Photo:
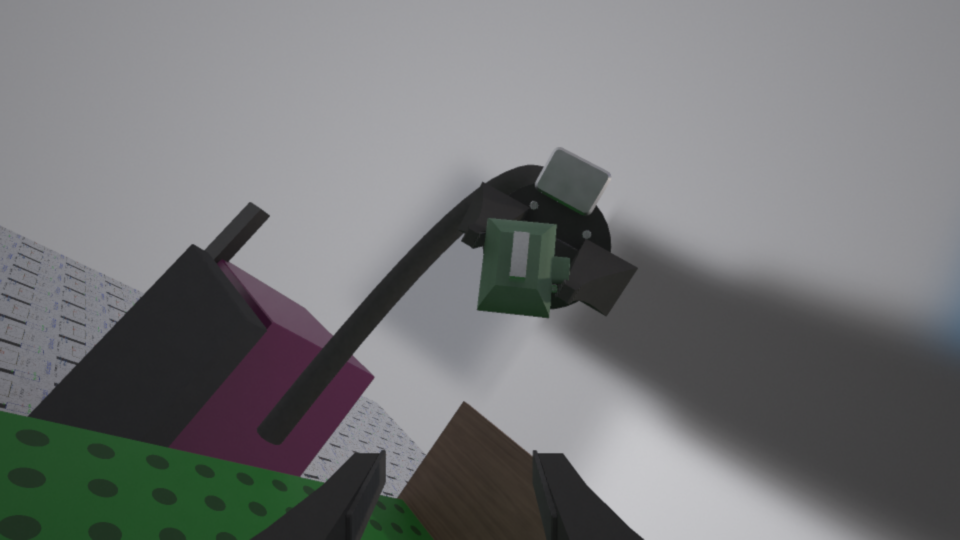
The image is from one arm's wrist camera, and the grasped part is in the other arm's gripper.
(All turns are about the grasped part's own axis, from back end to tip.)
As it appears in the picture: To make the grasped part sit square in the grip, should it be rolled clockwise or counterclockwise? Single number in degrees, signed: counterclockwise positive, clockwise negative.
-25
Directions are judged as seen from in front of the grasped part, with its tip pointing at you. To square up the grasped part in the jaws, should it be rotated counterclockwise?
no
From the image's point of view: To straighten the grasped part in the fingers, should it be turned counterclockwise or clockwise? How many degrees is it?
25° clockwise
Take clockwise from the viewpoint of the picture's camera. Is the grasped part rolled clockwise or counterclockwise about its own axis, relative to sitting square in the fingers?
counterclockwise
